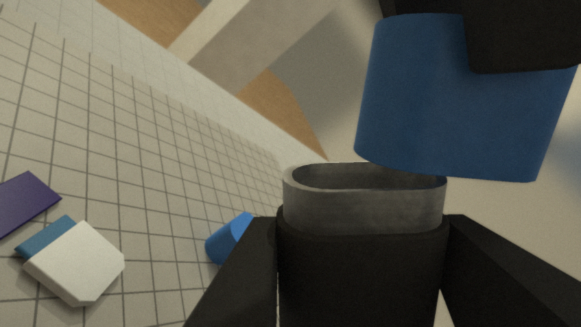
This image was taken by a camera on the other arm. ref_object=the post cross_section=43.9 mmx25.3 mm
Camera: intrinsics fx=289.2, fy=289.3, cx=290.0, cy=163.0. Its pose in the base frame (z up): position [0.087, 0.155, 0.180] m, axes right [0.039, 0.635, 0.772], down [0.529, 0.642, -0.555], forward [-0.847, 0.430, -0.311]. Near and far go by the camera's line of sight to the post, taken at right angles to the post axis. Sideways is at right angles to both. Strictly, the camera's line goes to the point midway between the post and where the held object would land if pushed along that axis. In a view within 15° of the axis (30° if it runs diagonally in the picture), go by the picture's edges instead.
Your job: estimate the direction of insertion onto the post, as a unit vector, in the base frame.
[0.26, 0.75, -0.61]
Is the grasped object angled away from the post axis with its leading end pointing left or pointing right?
Left
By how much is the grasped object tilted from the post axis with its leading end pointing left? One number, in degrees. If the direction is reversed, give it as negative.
6
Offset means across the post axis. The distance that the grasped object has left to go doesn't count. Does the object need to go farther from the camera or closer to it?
Closer to the camera, by 8 mm.
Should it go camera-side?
Yes.
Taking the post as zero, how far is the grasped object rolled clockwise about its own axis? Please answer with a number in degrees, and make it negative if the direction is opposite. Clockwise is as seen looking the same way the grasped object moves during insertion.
-1
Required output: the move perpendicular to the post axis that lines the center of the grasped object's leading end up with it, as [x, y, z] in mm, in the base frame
[-0.1, -13.4, -16.4]
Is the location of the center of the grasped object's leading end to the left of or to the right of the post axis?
Right
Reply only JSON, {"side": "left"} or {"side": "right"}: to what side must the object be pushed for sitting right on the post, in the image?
{"side": "left"}
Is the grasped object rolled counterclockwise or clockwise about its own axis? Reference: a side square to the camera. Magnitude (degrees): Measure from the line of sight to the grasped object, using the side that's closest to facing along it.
33° counterclockwise
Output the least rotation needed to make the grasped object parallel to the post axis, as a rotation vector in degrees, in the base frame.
[7, -1, 1]
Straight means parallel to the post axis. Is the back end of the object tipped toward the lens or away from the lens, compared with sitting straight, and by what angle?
Away from the lens, 3°
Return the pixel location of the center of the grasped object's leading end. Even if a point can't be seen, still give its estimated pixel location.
[438, 161]
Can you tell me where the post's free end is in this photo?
[361, 173]
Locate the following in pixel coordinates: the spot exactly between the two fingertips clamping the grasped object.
[465, 73]
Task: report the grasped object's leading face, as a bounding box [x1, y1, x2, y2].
[353, 145, 535, 183]
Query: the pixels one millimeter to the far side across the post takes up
1.2
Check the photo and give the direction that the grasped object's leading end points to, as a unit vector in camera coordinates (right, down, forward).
[-0.11, 0.95, 0.28]
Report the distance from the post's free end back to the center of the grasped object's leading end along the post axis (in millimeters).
3
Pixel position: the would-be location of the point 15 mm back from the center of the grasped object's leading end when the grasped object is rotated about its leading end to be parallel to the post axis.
[446, 106]
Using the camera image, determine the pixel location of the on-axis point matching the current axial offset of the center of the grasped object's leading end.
[362, 163]
